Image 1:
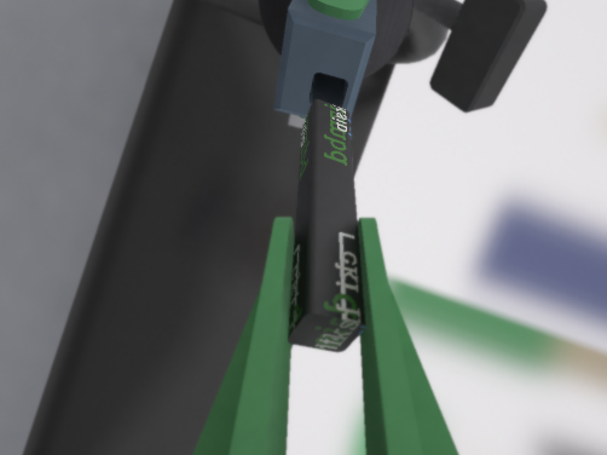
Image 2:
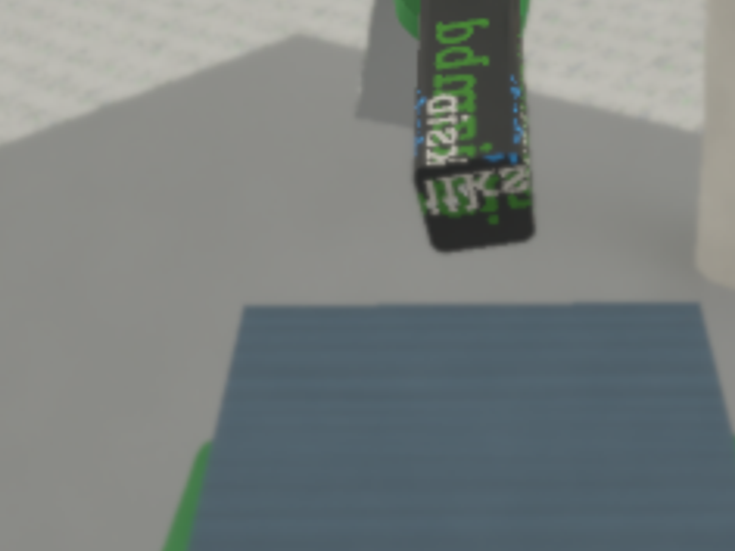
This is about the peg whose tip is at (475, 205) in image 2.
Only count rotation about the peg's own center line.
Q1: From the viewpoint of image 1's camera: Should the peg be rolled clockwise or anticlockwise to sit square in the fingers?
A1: anticlockwise
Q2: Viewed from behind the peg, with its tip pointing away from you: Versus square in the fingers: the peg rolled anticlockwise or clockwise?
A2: clockwise
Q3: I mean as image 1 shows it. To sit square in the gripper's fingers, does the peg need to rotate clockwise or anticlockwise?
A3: anticlockwise
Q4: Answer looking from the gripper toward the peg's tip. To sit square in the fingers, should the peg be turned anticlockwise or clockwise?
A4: anticlockwise
